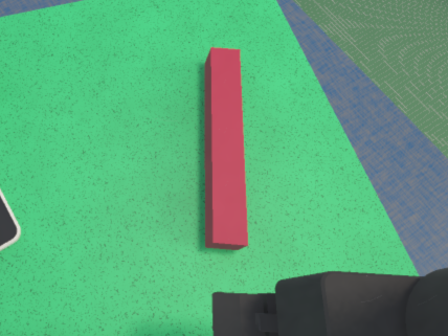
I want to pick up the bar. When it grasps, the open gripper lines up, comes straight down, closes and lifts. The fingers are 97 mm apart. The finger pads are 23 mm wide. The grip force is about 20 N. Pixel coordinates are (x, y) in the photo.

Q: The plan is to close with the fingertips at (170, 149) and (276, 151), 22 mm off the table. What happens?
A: It's held firmly, and lifts cleanly.
